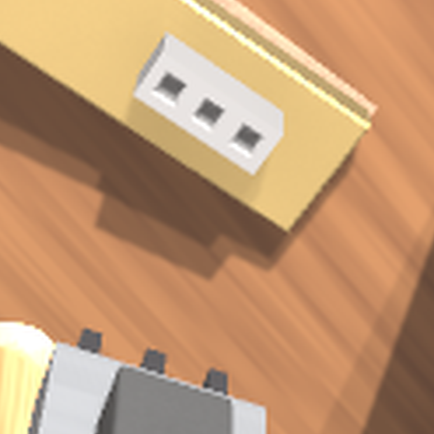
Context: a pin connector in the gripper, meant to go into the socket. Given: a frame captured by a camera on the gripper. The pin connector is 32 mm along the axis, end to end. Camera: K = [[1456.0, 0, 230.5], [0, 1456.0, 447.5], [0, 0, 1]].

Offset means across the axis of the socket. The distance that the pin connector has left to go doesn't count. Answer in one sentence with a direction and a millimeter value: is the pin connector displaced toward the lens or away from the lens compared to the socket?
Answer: It is displaced 1.7 mm toward the lens.

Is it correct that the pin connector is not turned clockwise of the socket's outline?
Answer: Yes

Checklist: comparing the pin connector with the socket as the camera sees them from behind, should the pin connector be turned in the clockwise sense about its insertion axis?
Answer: Yes

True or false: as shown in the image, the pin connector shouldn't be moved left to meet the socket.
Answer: True

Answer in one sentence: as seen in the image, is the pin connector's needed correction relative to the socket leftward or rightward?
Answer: Its needed correction is rightward.
